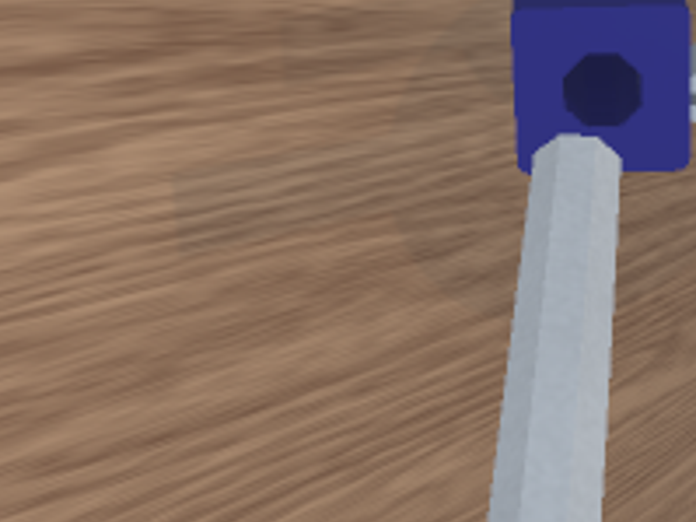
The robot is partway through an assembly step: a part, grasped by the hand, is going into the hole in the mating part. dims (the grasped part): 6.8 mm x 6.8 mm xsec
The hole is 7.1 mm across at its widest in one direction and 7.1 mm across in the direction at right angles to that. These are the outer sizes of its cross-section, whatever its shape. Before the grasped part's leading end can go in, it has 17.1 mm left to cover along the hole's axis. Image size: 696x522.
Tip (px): [577, 169]
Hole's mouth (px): [602, 91]
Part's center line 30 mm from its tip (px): [549, 476]
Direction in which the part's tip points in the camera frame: [0.09, -0.69, 0.71]
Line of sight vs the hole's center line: 21°
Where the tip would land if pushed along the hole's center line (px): [574, 93]

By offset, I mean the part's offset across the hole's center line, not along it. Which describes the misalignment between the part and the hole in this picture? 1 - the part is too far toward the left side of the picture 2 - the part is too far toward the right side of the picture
1

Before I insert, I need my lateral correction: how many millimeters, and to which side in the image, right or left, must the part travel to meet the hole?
2.5 mm, right

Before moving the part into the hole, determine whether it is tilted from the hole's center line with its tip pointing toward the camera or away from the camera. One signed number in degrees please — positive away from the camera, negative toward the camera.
-16

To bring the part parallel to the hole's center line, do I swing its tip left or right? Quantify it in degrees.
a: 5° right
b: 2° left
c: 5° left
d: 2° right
c
